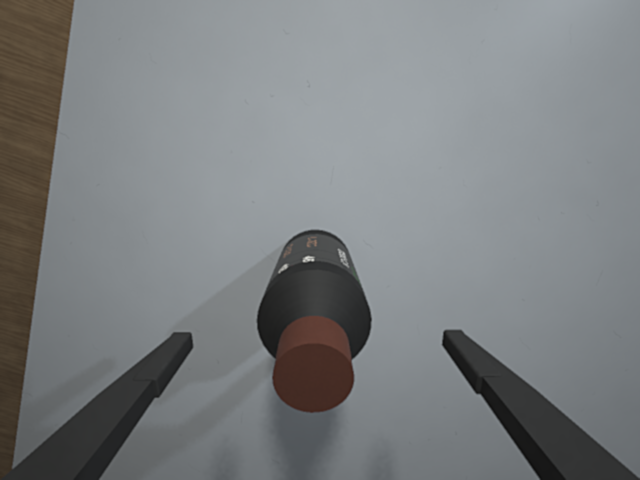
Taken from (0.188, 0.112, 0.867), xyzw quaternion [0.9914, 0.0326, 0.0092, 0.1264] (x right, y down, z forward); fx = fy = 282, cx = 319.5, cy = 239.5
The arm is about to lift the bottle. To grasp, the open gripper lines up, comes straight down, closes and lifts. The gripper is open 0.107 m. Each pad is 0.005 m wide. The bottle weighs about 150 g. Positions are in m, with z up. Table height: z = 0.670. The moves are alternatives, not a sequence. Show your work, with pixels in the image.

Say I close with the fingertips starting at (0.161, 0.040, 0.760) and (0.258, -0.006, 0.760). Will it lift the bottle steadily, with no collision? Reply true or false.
Open fingertips: (244, 334) and (447, 430)
Their height above the table: 0.090 m
Way in: clear.
The fingers overlap it by 0.026 m from their tips.
They meet a corner or a slope.
That's too steep for friction to hold.
Answer: false

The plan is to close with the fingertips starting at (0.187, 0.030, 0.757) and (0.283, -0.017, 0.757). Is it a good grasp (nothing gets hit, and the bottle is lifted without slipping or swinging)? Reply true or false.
Open fingertips: (302, 354) and (490, 444)
Their height above the table: 0.087 m
Way in: a finger hits the bottle at (300, 399).
Answer: false
